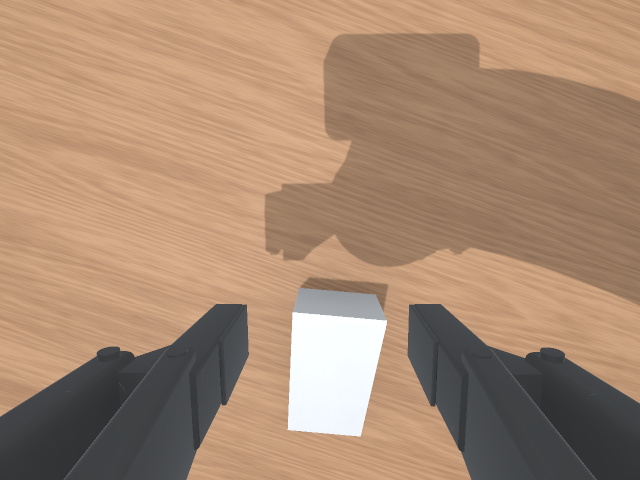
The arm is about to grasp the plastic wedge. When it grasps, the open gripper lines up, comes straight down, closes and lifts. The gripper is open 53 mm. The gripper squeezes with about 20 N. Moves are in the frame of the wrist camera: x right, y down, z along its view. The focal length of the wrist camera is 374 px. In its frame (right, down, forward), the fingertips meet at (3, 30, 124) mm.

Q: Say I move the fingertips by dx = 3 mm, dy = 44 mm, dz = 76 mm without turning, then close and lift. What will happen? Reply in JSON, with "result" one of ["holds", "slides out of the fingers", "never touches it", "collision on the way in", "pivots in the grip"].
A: {"result": "holds"}

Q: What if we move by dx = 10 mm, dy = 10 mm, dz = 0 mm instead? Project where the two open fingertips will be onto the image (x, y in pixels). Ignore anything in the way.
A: (278, 359) and (438, 359)

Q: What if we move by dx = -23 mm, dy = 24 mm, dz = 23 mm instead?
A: (200, 376) and (334, 377)

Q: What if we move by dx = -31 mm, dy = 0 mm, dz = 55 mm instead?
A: (205, 302) and (315, 302)

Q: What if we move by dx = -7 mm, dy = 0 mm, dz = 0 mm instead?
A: (226, 330) and (386, 330)

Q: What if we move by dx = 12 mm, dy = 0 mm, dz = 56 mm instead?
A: (295, 303) and (405, 303)

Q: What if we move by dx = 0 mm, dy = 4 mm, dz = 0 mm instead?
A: (248, 341) and (408, 341)
